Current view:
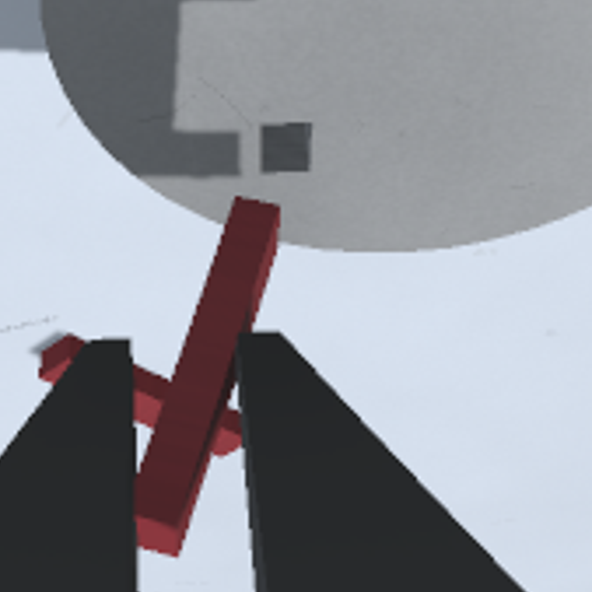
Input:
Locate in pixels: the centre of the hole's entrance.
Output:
[285, 149]
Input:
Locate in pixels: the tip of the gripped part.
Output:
[257, 221]
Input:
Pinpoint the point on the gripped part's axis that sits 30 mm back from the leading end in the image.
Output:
[171, 477]
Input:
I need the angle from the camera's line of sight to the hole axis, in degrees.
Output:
48 deg
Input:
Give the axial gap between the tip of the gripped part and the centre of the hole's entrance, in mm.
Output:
9 mm
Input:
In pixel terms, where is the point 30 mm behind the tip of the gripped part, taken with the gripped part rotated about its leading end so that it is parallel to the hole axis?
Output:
[272, 482]
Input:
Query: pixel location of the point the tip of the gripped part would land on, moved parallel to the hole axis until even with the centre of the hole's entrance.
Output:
[253, 158]
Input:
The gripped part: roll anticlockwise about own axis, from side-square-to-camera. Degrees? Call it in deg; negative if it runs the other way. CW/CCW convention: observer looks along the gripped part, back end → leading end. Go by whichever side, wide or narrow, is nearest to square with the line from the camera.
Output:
10
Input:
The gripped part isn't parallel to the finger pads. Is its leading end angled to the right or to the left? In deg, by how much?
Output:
right, 19 deg
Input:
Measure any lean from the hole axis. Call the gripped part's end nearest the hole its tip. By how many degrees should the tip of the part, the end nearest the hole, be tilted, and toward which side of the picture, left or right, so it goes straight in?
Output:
17° to the left
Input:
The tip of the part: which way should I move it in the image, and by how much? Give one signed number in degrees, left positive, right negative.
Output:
17°
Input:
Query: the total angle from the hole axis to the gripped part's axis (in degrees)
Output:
17 deg
